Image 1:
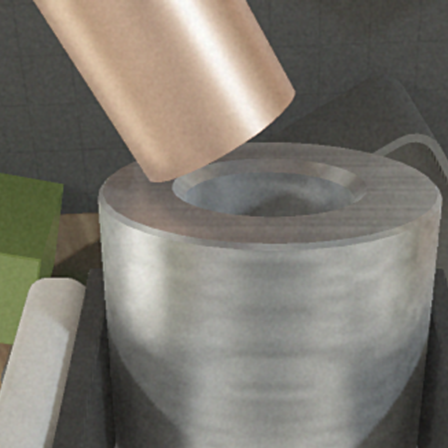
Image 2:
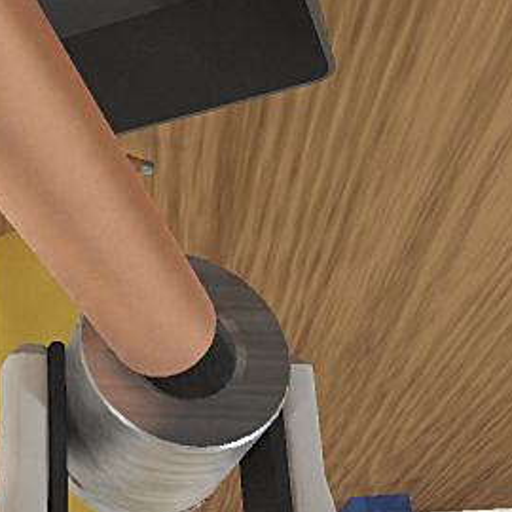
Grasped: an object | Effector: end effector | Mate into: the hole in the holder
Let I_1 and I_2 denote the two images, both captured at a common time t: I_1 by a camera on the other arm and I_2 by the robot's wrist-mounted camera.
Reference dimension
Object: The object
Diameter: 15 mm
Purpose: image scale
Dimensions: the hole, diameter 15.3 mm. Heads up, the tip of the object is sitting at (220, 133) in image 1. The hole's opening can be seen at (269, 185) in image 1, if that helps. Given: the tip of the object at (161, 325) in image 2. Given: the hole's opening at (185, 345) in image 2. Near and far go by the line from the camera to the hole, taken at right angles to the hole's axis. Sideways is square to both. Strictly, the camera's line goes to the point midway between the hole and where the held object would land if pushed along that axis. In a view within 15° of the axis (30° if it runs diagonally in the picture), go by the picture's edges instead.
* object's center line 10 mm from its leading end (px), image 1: (159, 31)
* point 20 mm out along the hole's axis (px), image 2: (226, 275)
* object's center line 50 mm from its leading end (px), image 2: (29, 132)
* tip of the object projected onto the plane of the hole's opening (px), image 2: (154, 339)
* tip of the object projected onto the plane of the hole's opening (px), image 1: (220, 182)
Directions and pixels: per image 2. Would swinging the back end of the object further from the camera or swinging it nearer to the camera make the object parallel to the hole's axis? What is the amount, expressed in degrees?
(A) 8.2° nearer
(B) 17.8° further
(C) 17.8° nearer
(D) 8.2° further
B
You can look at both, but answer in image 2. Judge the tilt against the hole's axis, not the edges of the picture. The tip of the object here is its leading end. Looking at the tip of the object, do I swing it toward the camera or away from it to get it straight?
Toward
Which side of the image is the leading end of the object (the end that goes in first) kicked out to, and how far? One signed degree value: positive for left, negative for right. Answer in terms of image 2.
-24.4°
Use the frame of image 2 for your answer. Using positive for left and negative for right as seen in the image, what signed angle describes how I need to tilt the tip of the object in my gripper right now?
24.4°
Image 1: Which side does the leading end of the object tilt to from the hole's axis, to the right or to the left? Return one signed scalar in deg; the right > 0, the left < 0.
29.9
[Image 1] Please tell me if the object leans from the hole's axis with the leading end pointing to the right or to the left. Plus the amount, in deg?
right, 29.9°
